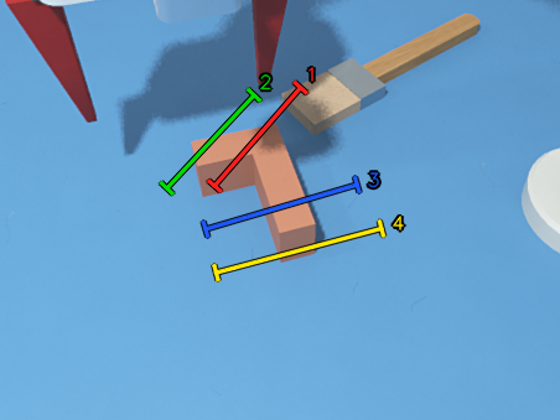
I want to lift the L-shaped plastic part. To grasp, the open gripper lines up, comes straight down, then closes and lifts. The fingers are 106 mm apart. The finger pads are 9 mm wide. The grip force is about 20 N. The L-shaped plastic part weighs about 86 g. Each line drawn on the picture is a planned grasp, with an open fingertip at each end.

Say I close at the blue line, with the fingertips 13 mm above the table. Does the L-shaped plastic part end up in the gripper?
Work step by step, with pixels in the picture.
Open fingertips: (205, 229) and (357, 184)
Way in: clear.
The fingers overlap it by 20 mm from their tips.
Width at the pads: 22 mm
Once gripped, the pads press on it head-on.
Weight: about 86 g
Center of mass: (261, 182), 23 mm horizontally from the middle of where it's gripped
The pads can hold that.
Answer: Yes
